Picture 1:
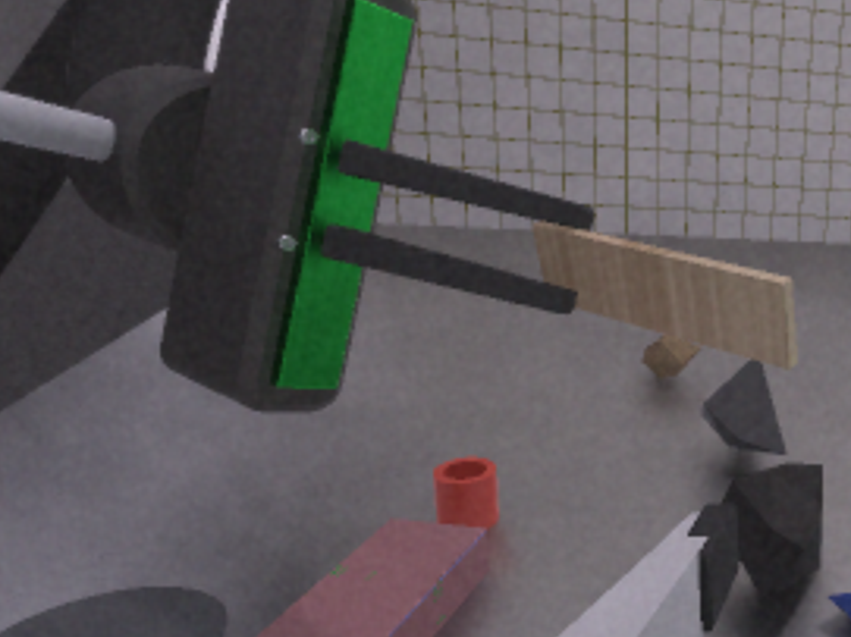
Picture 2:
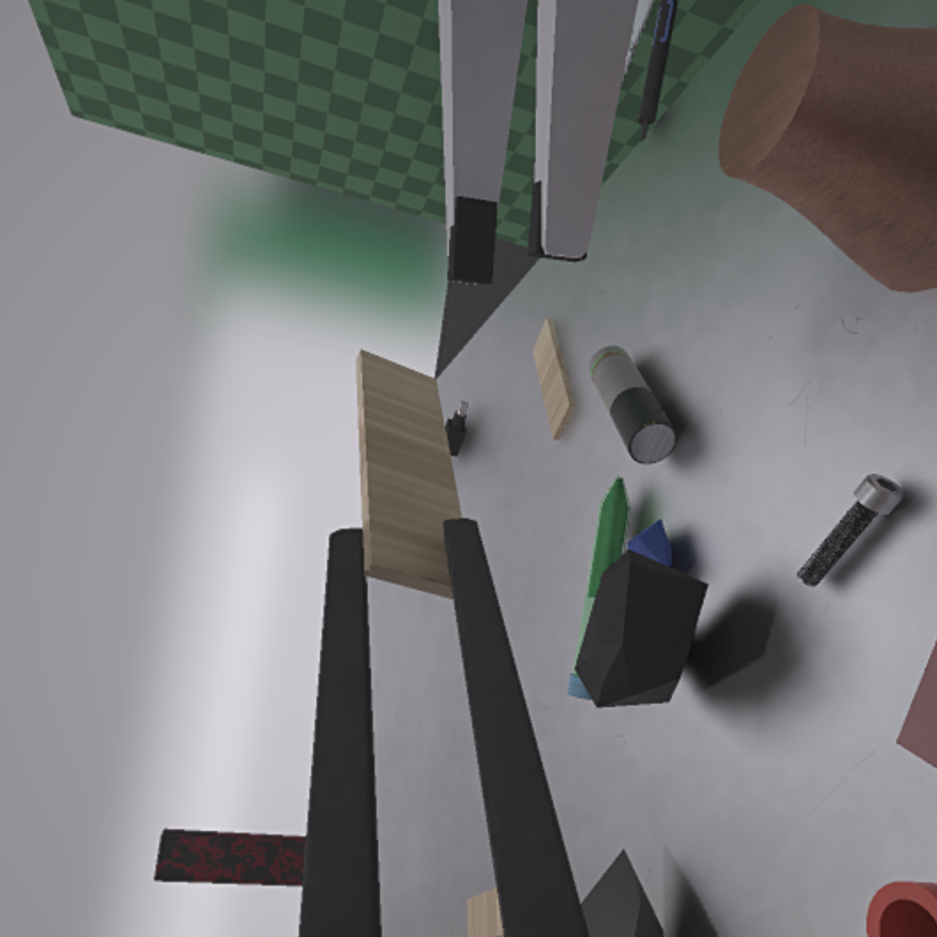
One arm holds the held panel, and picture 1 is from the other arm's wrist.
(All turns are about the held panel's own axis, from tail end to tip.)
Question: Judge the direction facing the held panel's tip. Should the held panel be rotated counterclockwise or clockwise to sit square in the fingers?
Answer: clockwise

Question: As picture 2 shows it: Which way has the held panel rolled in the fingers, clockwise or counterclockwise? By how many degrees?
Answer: 28° clockwise

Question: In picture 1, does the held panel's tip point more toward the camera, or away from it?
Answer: toward

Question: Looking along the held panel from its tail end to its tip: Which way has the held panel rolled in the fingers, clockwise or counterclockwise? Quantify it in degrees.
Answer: 28° clockwise
